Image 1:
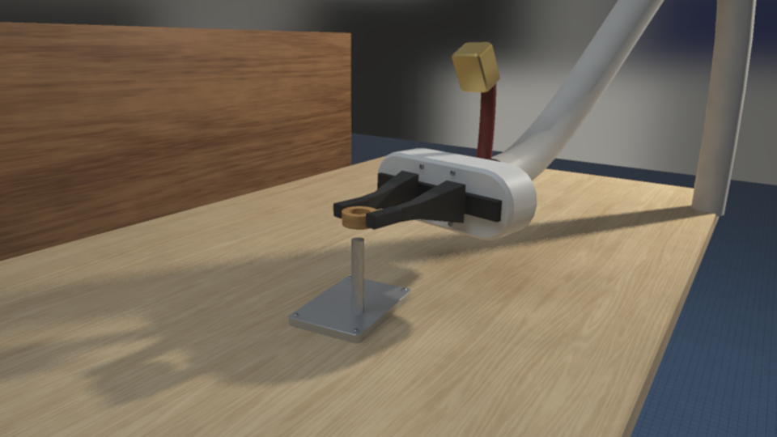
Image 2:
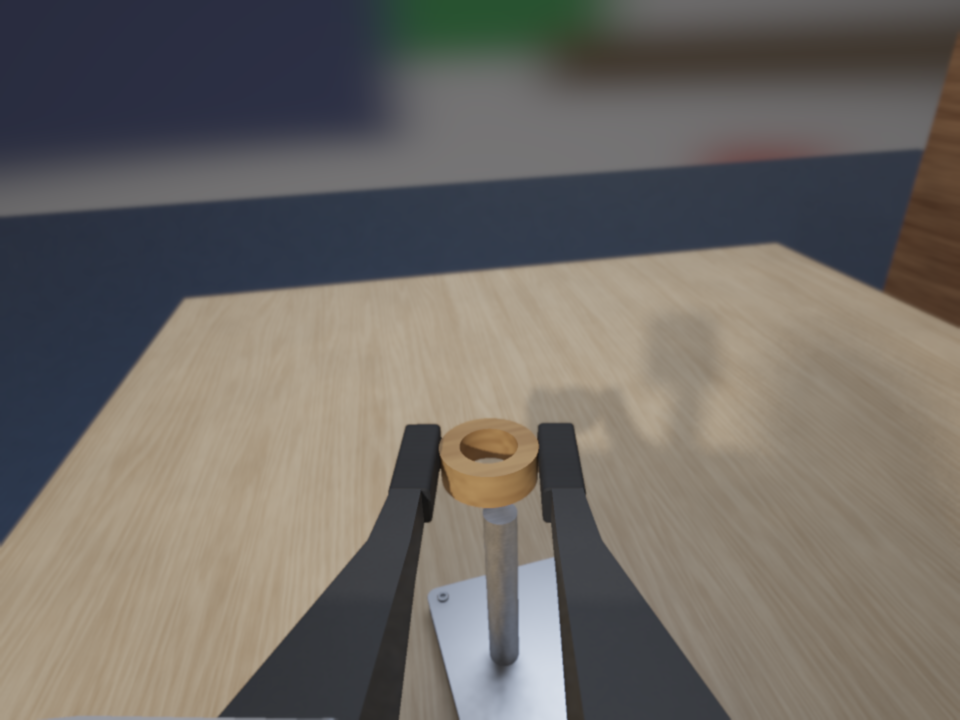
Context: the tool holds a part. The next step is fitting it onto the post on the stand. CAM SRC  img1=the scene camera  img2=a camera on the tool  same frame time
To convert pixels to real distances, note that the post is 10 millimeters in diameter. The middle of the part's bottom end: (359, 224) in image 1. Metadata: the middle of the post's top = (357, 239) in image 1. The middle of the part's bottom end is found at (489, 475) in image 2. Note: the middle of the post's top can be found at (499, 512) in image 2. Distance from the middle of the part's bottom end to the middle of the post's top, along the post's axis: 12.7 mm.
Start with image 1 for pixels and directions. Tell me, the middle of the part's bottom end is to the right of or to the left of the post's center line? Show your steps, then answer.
Leading end at (359, 224), post at (357, 239)
Gap along the axis ≈ 12.7 mm
Pushed straight on, it lands at (359, 240)
Its miss has a component of 1.8 px right
Scale that way ≈ 1.32 px/mm
Offset = 1.8 / 1.32 = 1.4 mm
Answer: right
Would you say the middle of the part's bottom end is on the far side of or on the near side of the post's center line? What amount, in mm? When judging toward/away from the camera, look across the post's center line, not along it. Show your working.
Image 1: leading end at (359, 224), post at (357, 239)
Image 2: leading end at (489, 475), post at (499, 512)
Let g be the gap along the axis, d the offset away from image 1's camera, and s the offset to the right in image 1
s ≈ 1.4 mm
In image 1 it looks 11.3 mm out along the axis: 0.94 g + 0.33 d = 11.3
In image 2 it looks 9.7 mm out along the axis: 0.74 g - 0.46 d - 0.48 s = 9.7
Solving: g = 12.7 mm, d = -2.1 mm
Answer: 2.1 mm to the near side
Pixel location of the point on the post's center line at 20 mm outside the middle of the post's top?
(357, 214)
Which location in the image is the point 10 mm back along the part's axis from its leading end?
(359, 211)
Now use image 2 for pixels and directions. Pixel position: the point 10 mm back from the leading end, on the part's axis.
(488, 446)
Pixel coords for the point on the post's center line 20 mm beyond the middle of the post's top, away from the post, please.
(498, 455)
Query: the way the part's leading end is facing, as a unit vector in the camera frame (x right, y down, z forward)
[0.04, 0.88, 0.46]
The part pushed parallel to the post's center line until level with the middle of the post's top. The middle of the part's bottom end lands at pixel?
(491, 511)
